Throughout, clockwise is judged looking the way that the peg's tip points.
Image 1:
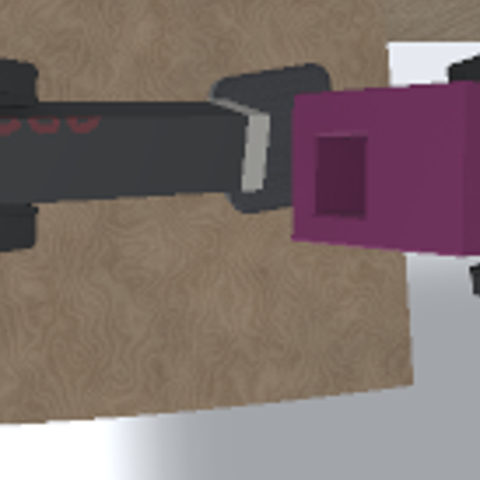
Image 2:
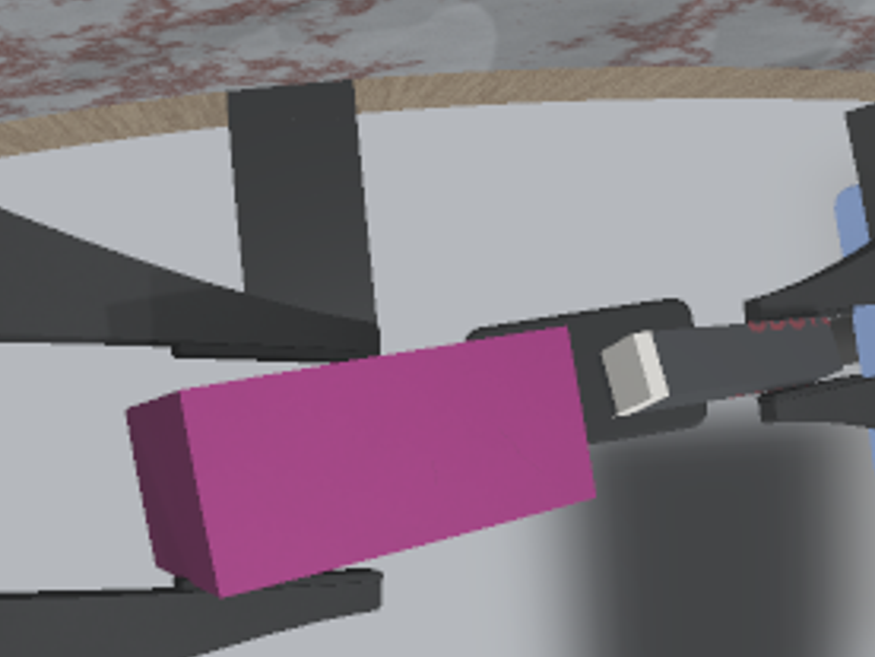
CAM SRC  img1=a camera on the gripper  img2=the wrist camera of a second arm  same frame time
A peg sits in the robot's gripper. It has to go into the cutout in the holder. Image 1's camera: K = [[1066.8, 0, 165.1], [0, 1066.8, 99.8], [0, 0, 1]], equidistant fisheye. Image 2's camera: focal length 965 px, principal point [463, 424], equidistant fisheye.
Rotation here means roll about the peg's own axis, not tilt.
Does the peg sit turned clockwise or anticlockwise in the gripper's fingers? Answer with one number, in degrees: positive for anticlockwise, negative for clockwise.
-13
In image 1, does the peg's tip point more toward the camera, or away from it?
away
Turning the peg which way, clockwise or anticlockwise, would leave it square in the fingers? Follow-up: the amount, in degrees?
anticlockwise, 13°
